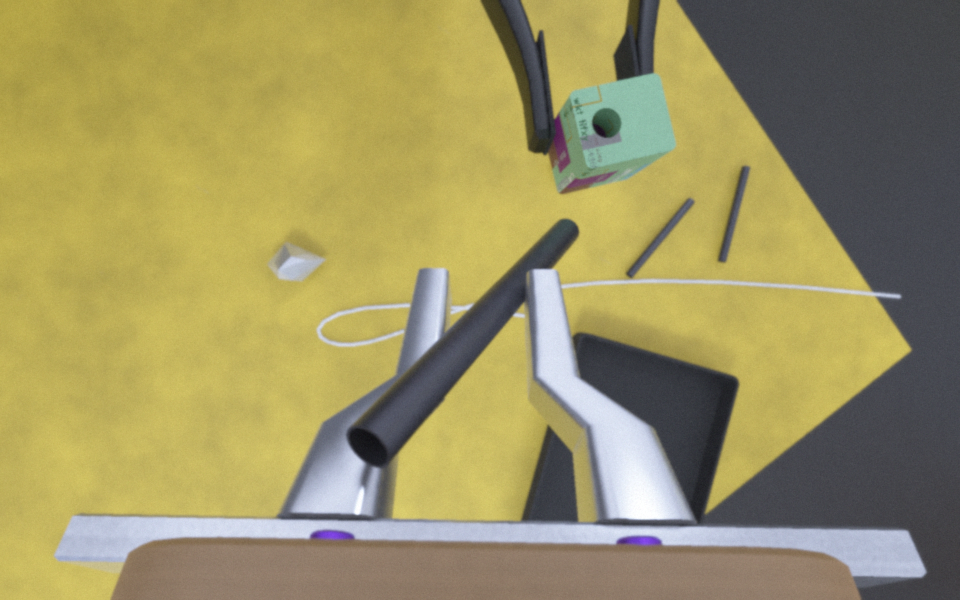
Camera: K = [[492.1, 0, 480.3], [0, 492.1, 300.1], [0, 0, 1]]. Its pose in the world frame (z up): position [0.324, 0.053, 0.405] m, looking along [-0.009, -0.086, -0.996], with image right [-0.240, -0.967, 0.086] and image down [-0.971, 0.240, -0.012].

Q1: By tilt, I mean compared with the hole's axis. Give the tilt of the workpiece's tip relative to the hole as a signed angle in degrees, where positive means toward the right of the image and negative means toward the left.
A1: +31°
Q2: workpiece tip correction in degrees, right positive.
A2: -31
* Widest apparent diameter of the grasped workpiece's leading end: 27 px
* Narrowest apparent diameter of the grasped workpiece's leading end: 24 px
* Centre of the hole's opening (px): [606, 123]
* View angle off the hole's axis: 27°
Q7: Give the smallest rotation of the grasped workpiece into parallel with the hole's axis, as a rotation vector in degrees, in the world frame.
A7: [38, 20, 0]
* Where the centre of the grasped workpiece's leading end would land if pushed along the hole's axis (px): [563, 232]
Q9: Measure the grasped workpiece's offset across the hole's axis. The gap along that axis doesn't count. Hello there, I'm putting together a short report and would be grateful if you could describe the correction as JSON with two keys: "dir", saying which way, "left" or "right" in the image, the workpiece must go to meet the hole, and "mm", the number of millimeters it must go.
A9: {"dir": "right", "mm": 12}
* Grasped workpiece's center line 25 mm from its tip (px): [532, 268]
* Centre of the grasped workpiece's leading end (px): [566, 231]
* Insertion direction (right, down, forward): [-0.08, 0.00, 1.00]
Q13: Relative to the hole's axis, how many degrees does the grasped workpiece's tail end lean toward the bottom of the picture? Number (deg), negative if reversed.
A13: 26
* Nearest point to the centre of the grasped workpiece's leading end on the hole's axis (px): [609, 119]
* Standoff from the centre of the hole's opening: 3 mm
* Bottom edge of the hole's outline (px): [606, 138]
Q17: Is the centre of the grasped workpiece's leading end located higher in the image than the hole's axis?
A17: No
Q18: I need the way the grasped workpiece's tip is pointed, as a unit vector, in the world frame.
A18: [0.32, -0.60, -0.73]
